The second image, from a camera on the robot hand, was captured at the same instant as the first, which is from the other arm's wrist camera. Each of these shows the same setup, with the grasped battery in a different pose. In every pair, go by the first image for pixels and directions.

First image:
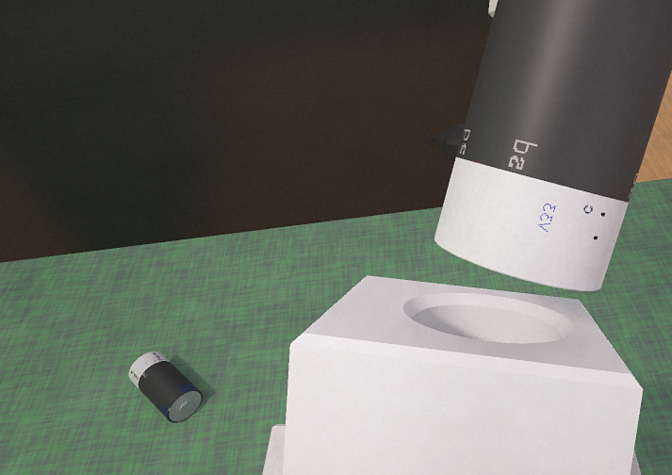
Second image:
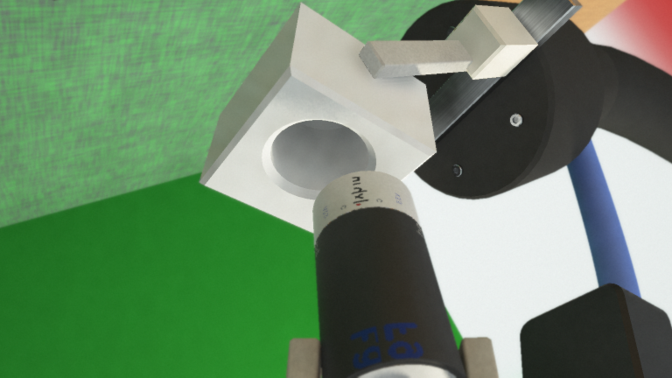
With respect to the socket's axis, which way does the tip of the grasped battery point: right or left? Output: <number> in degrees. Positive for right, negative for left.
-10

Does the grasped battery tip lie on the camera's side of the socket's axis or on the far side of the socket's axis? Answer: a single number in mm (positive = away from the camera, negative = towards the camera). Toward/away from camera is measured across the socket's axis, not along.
-12

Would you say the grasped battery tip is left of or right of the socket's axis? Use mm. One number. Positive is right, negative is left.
4
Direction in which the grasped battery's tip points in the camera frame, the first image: [-0.25, 0.95, 0.17]

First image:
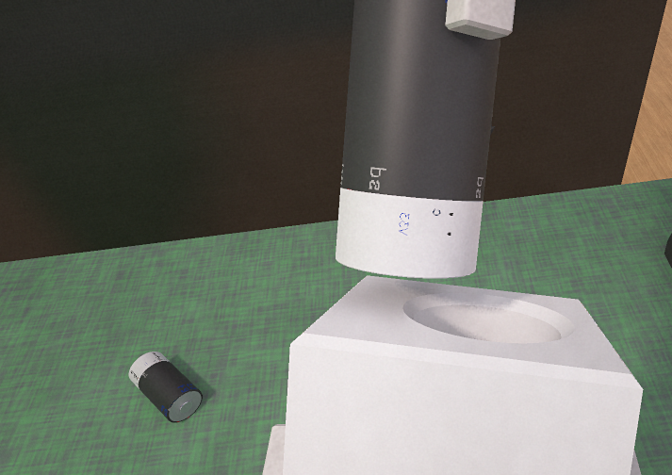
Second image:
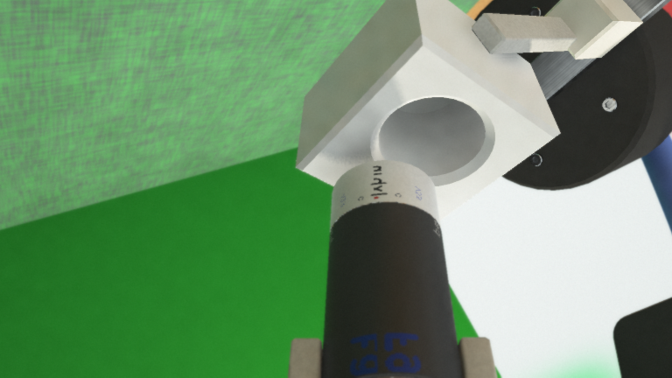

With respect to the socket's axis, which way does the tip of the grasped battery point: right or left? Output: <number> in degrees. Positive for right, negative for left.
0

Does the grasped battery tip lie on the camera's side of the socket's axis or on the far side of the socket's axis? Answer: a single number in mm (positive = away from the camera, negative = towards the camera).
4

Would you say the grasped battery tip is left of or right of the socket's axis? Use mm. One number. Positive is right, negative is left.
-16
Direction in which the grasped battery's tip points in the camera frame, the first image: [-0.09, 0.99, 0.13]

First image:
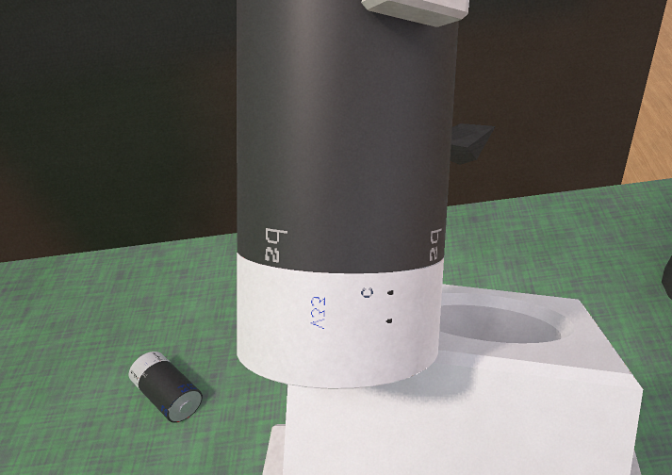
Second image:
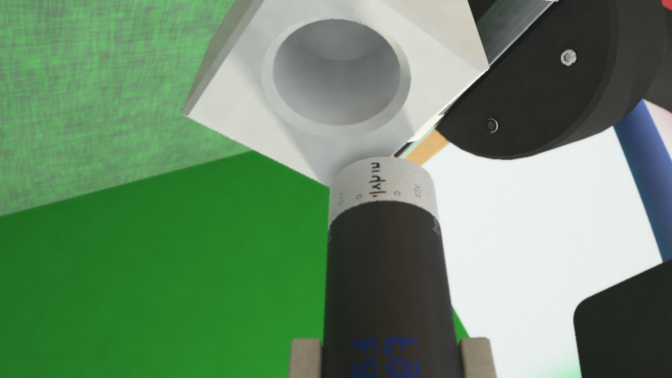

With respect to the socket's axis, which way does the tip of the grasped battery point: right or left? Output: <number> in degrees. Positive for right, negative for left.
2

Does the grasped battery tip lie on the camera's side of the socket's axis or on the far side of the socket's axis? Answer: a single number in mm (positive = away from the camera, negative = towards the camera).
-26

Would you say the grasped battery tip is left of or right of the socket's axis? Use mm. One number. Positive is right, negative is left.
-22
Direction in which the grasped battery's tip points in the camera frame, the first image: [-0.05, 0.99, 0.16]

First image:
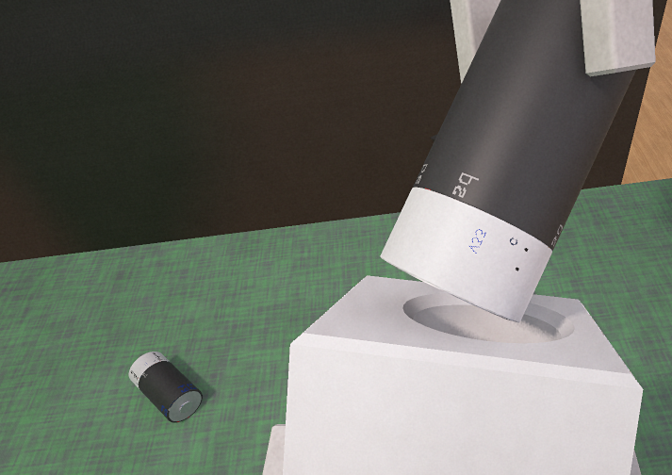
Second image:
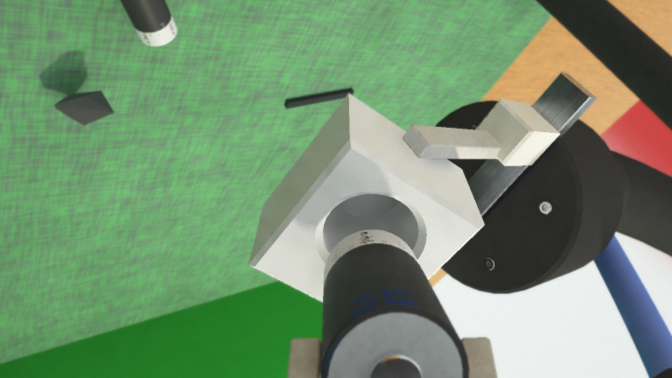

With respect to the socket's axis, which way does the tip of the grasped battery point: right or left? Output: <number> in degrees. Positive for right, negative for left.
-19

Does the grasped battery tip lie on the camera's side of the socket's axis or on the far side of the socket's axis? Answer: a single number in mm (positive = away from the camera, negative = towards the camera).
-5

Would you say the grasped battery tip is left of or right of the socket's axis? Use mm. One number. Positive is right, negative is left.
-7
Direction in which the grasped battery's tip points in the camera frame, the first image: [-0.42, 0.90, -0.03]

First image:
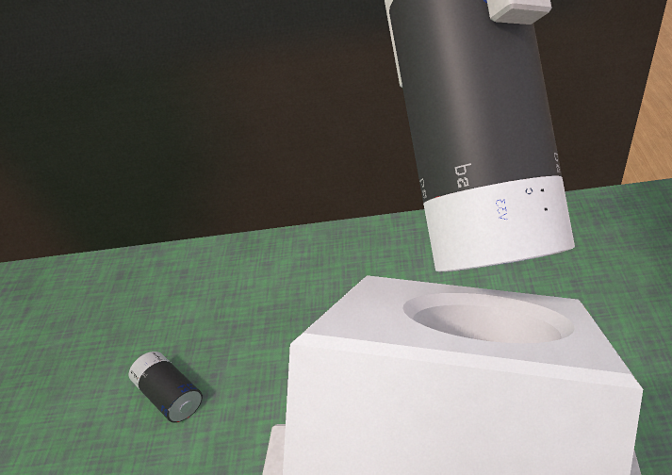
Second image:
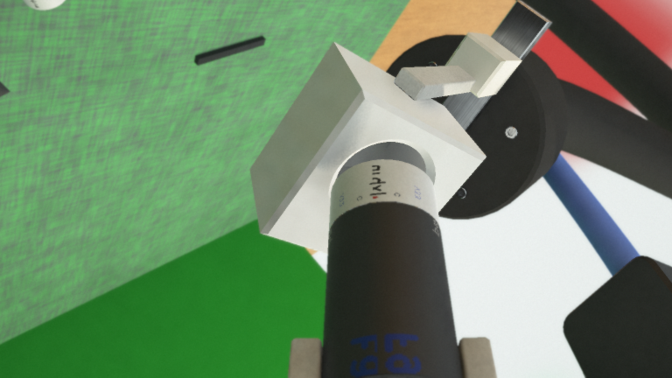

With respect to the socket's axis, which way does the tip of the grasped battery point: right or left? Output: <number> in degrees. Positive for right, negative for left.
16

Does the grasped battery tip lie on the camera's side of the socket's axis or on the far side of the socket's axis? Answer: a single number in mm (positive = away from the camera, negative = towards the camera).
6

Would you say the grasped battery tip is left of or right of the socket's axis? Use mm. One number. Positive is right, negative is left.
2
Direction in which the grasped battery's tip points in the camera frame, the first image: [0.18, 0.98, -0.02]

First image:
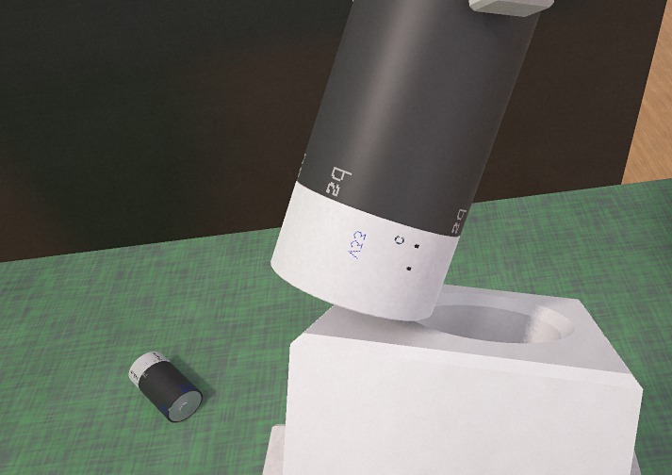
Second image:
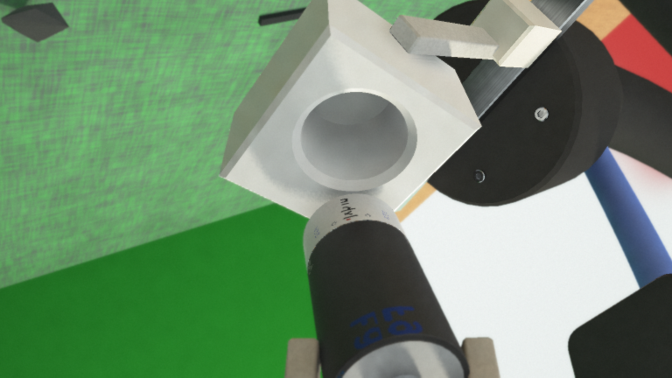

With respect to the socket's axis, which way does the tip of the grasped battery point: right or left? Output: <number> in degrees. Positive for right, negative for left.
-14

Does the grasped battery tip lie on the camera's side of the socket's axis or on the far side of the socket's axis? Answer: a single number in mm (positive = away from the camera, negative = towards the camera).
-13

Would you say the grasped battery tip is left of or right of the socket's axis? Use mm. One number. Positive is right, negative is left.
-23
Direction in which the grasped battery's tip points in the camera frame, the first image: [-0.33, 0.94, 0.12]
